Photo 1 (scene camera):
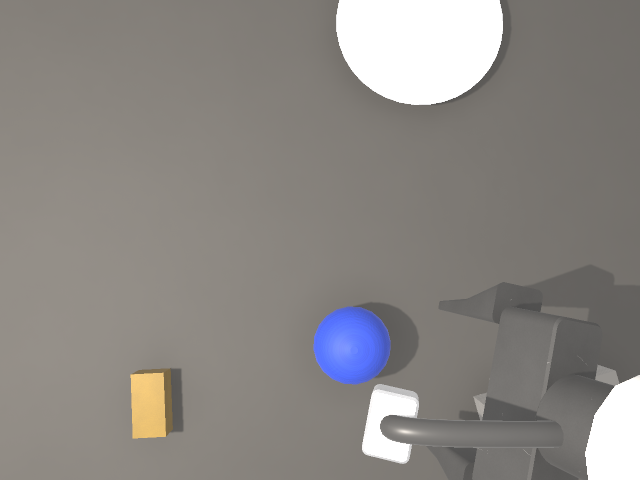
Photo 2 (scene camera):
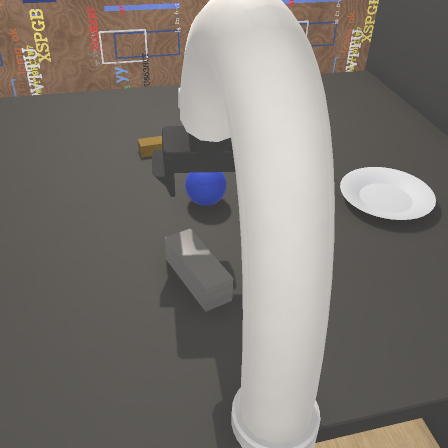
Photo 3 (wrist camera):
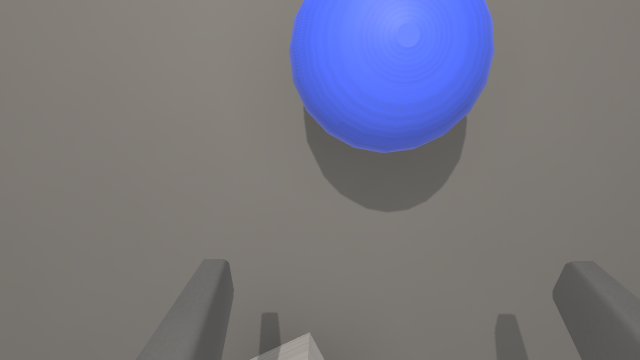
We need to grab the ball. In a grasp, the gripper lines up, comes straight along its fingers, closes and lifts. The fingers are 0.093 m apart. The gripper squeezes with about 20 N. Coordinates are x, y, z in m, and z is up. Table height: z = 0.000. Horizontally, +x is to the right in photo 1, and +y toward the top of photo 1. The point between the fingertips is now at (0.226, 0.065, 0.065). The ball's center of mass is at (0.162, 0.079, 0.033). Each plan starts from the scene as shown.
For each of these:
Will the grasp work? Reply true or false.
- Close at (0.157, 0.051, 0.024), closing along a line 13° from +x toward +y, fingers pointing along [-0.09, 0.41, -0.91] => false
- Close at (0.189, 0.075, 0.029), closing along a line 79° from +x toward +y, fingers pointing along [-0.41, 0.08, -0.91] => false
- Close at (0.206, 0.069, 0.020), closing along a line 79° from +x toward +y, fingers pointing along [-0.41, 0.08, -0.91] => false
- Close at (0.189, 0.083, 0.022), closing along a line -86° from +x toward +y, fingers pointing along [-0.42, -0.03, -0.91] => false
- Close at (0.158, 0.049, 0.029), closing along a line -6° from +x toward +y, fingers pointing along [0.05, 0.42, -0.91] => false
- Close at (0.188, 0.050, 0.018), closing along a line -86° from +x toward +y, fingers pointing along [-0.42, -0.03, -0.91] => false
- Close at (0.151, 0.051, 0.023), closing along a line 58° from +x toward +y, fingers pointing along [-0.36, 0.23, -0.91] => false
